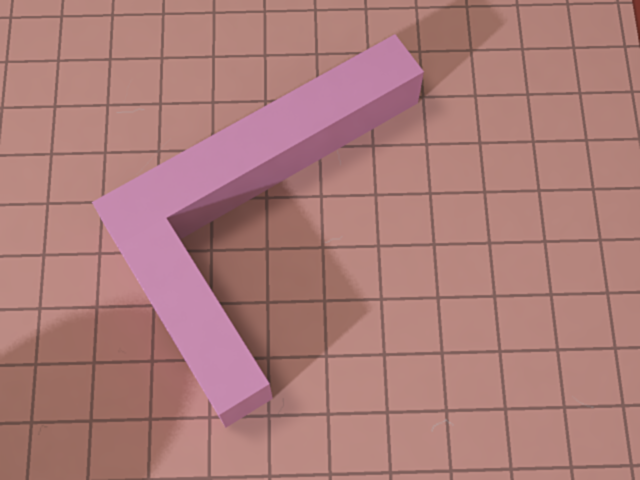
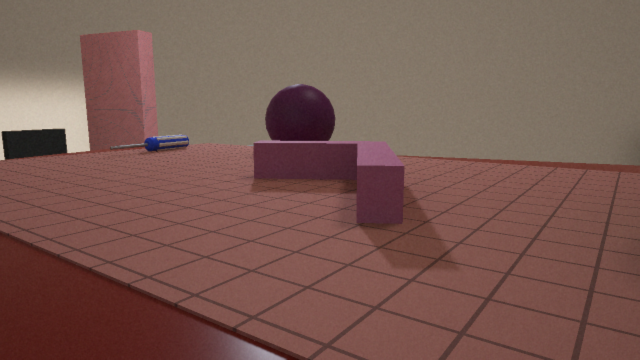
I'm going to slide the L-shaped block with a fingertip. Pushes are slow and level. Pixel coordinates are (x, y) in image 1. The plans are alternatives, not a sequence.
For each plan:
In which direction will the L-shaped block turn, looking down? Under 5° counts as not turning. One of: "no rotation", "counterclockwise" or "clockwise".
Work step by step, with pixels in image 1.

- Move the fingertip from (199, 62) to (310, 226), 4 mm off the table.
Center of mass: (241, 208)
Looking along the push, its line passes 19 mm left of the center of mass.
Pushing on the left turns it clockwise.
Answer: clockwise

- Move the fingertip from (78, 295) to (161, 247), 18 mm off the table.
Center of mass: (241, 208)
Looking along the push, its line passes 1 mm right of the center of mass.
That leaves almost no lever to turn it.
Answer: no rotation
